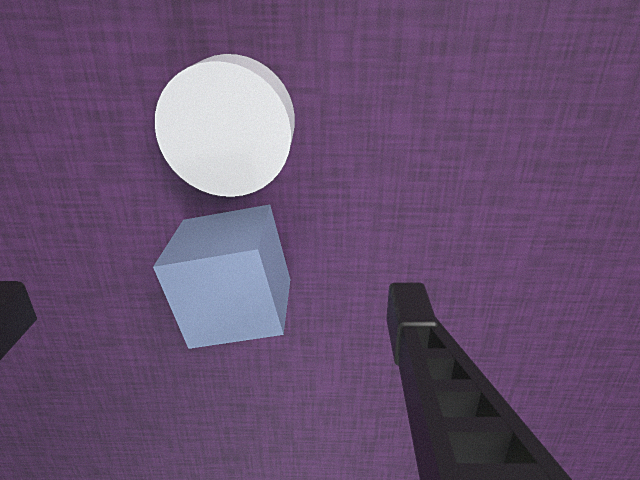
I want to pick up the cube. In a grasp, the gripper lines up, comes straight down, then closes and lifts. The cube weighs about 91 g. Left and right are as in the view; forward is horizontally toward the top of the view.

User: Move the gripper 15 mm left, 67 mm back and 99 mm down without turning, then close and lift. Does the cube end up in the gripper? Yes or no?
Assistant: Yes

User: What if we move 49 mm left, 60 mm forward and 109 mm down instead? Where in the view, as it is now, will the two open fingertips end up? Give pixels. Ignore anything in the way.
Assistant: [22, 22] and [246, 22]

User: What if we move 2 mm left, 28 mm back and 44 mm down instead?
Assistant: [117, 292] and [362, 292]

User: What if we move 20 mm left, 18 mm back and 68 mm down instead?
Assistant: [90, 239] and [314, 240]

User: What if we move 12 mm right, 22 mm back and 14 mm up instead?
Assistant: [73, 406] and [435, 408]

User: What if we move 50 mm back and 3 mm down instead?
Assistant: [85, 423] and [374, 425]

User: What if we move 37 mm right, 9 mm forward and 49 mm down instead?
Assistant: [212, 195] and [480, 195]

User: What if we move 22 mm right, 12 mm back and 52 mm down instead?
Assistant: [179, 245] and [426, 245]
